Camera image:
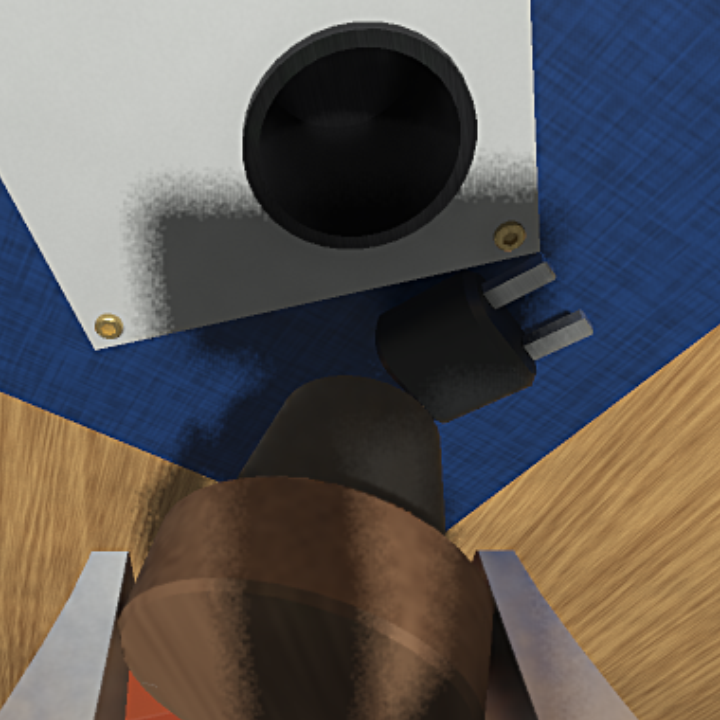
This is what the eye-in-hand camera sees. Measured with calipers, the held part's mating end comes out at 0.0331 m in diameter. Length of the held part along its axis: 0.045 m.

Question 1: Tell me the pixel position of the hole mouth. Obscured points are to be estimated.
x=359, y=150
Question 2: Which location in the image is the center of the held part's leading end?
x=358, y=436
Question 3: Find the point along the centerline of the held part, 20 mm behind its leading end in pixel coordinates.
x=332, y=534
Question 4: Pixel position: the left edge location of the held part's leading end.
x=281, y=432
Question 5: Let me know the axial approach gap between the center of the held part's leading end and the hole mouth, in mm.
36
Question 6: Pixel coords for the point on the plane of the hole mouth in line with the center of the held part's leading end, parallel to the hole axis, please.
x=341, y=300
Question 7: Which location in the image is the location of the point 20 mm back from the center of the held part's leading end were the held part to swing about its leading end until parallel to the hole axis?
x=371, y=537
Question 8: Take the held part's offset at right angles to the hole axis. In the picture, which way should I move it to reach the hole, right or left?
right
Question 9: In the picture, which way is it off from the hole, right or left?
left
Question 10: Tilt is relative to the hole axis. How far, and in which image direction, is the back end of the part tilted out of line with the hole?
16° to the left
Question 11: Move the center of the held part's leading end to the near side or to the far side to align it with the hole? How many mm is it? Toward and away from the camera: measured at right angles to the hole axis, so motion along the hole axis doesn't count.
30 mm to the near side
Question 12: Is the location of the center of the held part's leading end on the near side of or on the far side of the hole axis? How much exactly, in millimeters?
30 mm to the far side
